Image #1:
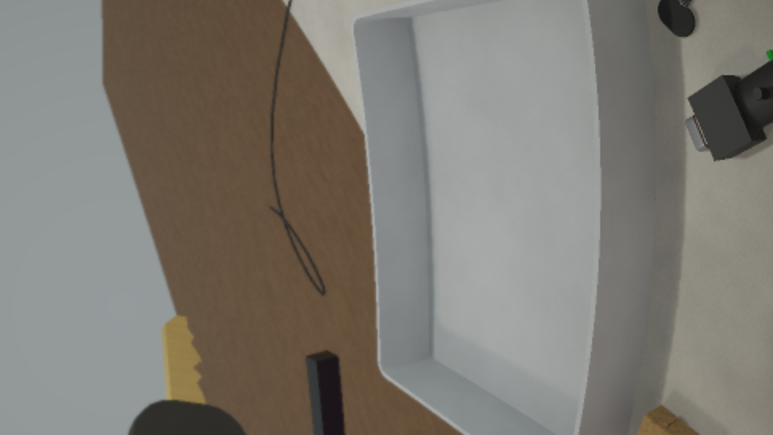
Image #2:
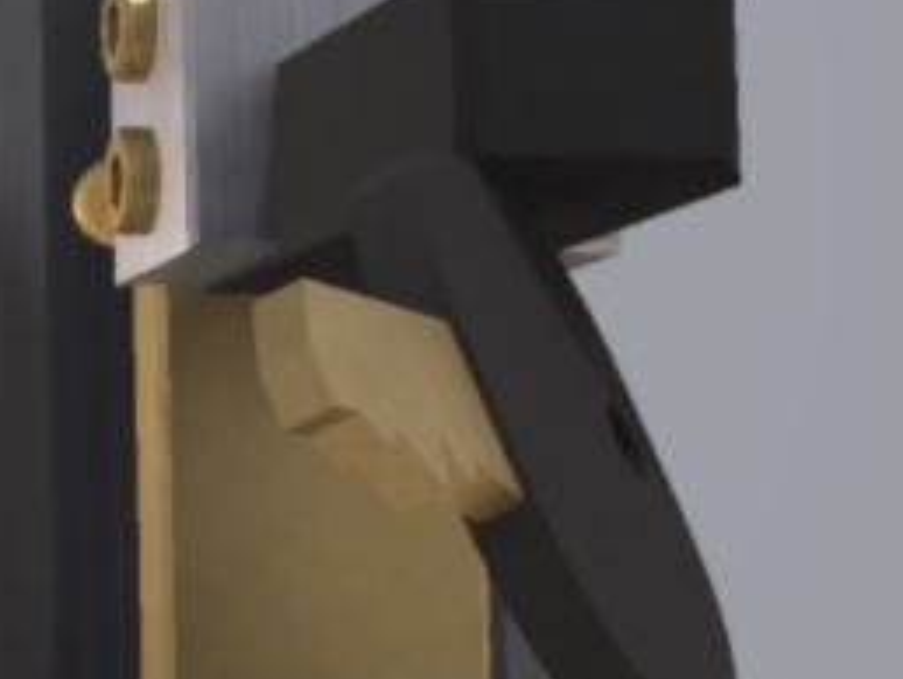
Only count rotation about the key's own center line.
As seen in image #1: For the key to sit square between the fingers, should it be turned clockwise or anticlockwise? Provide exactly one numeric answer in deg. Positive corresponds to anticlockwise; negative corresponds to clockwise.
22.4

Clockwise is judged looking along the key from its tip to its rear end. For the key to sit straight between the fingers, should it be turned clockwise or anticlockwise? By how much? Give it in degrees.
Clockwise, 22.4°
